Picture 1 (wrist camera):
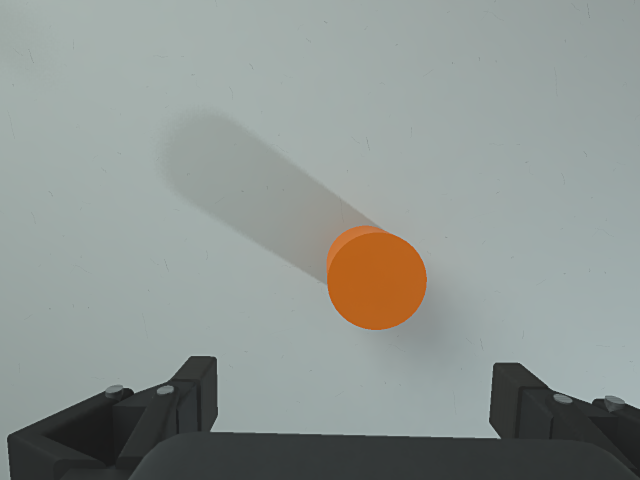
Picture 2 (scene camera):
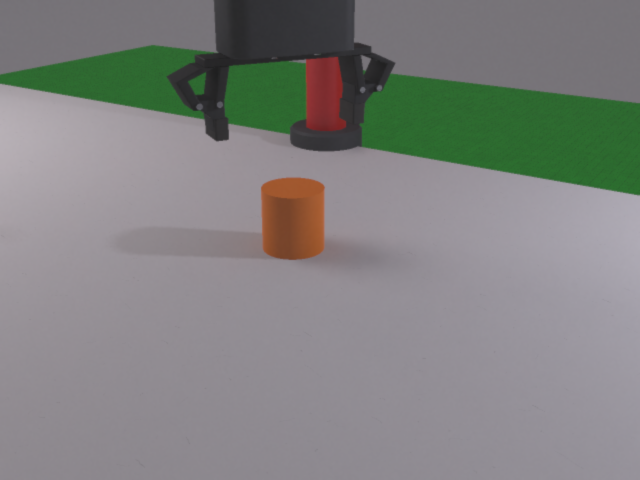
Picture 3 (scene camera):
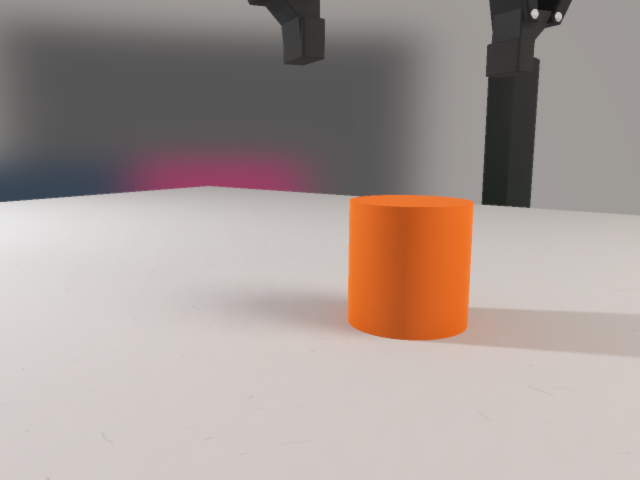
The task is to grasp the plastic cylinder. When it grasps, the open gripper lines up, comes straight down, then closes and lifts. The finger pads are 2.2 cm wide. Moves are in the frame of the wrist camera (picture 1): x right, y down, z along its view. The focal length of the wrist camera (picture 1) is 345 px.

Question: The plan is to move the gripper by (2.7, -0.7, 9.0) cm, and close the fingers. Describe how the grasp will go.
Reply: A finger catches its edge, and pushes it aside.

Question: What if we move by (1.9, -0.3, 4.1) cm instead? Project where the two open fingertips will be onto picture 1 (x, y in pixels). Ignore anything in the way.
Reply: (280, 346) and (487, 350)

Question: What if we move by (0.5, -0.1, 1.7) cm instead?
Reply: (241, 367) and (483, 372)

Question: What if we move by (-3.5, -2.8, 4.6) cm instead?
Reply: (174, 294) and (375, 298)

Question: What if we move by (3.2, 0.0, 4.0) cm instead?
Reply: (307, 352) and (516, 357)

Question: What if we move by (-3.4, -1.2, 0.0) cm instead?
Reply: (128, 356) and (400, 362)

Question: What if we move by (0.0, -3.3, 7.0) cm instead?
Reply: (253, 278) and (430, 282)

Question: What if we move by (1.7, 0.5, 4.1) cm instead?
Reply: (277, 361) and (484, 365)
